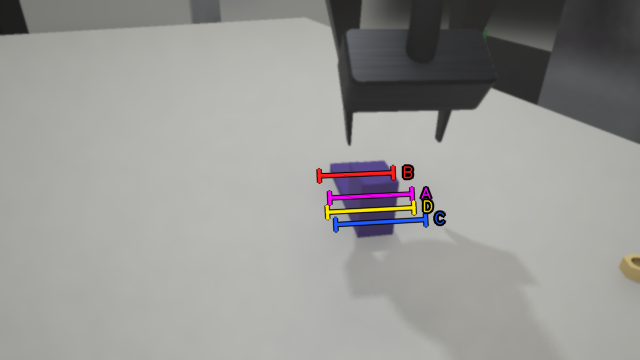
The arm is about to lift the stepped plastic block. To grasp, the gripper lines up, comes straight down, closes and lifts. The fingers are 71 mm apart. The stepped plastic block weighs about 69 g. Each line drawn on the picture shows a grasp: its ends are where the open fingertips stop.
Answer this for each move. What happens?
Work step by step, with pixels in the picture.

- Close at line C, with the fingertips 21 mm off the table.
Open fingertips: (335, 224) and (425, 219)
Way in: clear.
Between the pads: nothing. They close 4 mm to the side of it.
Answer: The fingers miss it, and close on air.
